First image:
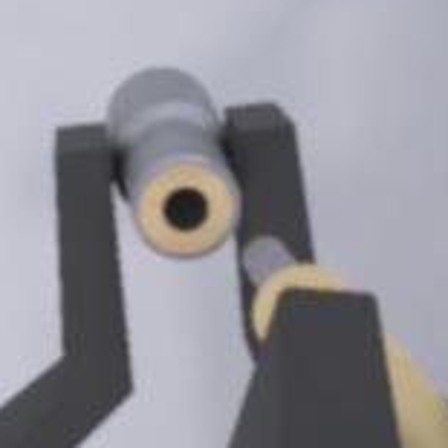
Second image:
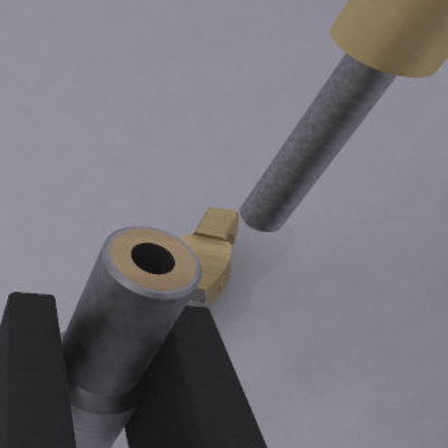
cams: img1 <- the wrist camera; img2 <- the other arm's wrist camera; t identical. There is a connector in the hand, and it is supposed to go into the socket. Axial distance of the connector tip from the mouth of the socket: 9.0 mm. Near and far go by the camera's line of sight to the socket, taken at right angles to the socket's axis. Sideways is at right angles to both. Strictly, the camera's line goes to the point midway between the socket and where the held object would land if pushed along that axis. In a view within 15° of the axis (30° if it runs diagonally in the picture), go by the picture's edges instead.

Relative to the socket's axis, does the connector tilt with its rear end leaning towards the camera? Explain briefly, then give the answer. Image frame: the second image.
If it were straight, the connector would be seen about 54° from end-on
It's seen about 56° from end-on
Its rear end leans 56 - 54 = 2° away from the camera, so its tip points towards the camera
=> No
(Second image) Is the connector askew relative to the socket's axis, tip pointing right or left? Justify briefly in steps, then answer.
Tip at (257, 221)
10 mm back along its center line: (320, 134)
If it were straight, that would be at (313, 134)
The difference has a component of 5.7 px right
At about 13.0 px/mm, that's 5.7 / 13.0 = 0.4 mm
Its rear end leans asin(0.4 / 10) = 2° that way, so its tip points left
=> Left
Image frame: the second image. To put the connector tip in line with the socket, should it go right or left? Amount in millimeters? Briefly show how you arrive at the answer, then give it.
Tip at (257, 221), socket at (152, 258)
Gap along the axis ≈ 9.0 mm
Pushed straight in, it lands at (216, 284)
Its miss has a component of 68.6 px right
Scale that way ≈ 10.03 px/mm
Offset = 68.6 / 10.03 = 6.8 mm
=> Left, 6.8 mm
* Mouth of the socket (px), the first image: (185, 209)
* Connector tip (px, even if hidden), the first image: (263, 256)
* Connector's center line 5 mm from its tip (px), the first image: (273, 270)
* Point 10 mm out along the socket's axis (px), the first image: (193, 235)
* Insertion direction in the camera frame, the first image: [0.09, -0.32, 0.94]
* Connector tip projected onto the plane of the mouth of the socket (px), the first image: (252, 231)
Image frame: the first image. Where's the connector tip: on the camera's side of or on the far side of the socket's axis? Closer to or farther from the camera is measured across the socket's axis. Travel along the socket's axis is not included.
Far side
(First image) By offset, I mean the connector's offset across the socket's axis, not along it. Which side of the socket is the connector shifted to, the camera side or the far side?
The far side, 4.4 mm.
